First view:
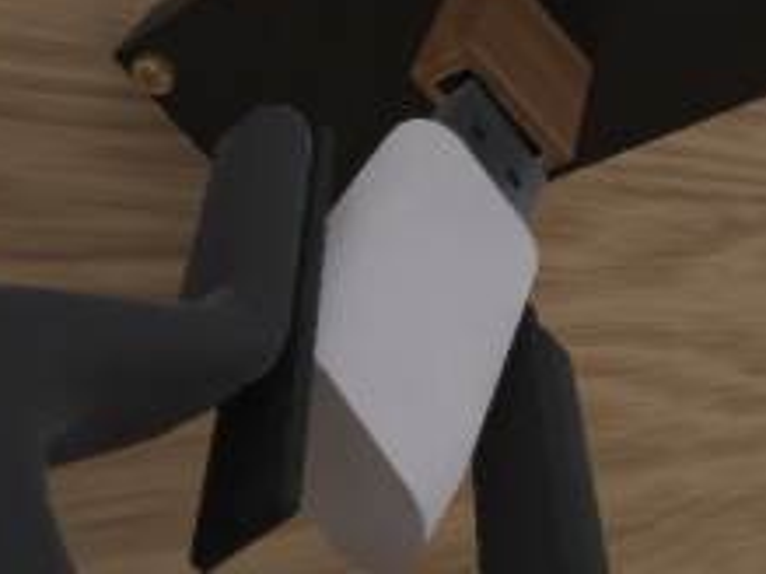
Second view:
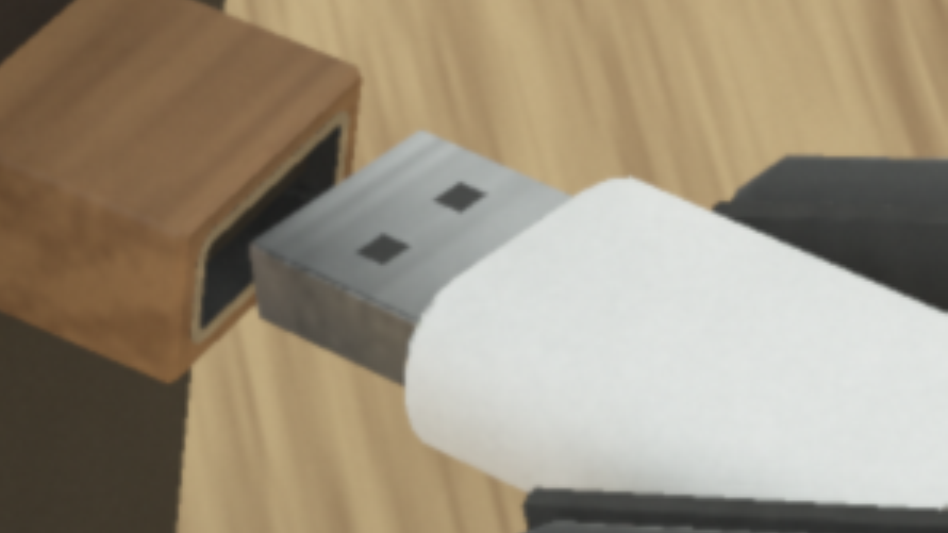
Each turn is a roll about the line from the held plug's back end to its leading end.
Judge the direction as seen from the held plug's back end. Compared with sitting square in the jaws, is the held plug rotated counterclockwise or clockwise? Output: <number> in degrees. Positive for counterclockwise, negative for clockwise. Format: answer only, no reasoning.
3
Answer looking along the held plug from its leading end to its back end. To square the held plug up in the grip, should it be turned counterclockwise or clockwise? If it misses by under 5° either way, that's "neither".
neither
